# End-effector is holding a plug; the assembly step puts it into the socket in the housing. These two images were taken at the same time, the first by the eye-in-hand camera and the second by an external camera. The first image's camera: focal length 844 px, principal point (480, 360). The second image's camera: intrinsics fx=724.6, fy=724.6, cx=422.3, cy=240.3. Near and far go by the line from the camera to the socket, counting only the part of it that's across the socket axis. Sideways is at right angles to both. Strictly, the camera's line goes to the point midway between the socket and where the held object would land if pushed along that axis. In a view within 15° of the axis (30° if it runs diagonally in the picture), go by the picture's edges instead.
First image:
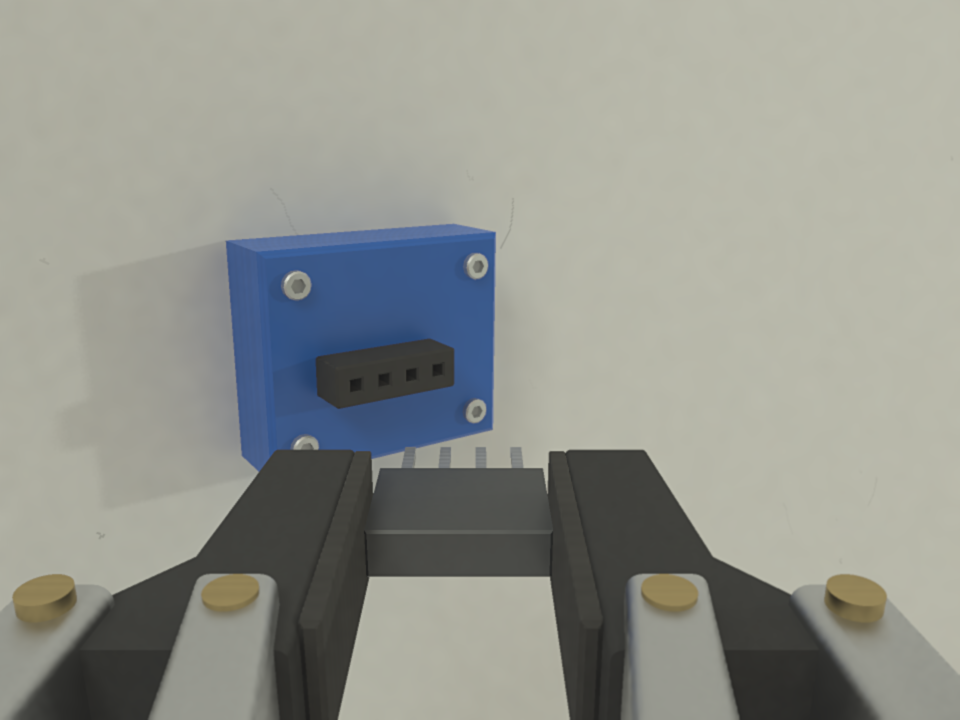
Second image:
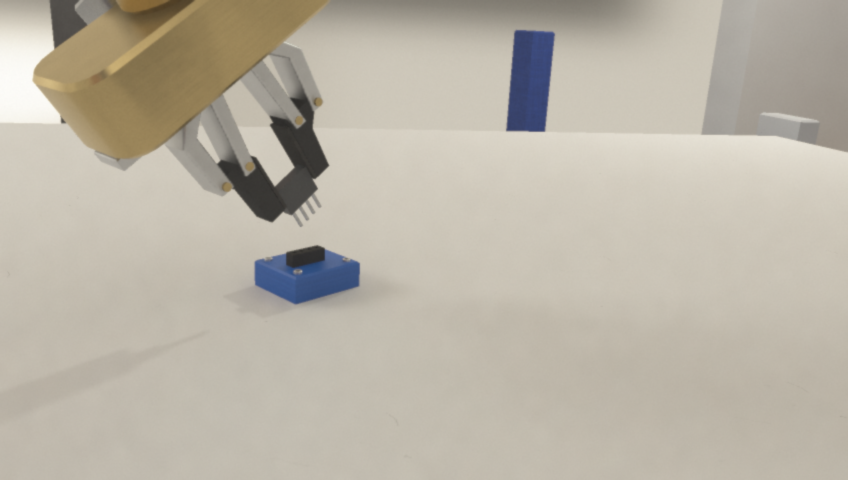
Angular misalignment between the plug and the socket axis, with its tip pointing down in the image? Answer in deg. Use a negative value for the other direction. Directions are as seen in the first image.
-21
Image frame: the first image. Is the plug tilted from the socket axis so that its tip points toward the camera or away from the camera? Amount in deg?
away, 28°
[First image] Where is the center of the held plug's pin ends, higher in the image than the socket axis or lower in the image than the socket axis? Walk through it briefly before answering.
Tip at (463, 451), socket at (398, 377)
Gap along the axis ≈ 20.6 mm
Pushed straight in, it lands at (394, 411)
Its miss has a component of 32.0 px down in the image
Scale that way ≈ 6.13 px/mm
Offset = 32.0 / 6.13 = 5.2 mm
Answer: lower
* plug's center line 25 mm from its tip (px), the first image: (459, 541)
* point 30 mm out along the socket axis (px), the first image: (508, 433)
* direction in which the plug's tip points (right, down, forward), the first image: [0.00, -0.32, 0.95]
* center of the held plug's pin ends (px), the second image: (310, 216)
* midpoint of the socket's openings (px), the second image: (305, 249)
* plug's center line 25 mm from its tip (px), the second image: (290, 182)
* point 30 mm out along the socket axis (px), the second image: (305, 197)
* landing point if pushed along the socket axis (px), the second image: (310, 252)
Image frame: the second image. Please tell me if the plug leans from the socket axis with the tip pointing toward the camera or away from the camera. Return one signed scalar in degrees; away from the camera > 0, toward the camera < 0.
25
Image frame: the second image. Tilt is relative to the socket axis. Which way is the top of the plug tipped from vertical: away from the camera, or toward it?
toward
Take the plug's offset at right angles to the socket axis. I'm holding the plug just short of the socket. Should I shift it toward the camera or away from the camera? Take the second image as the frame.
I should shift it away from the camera.
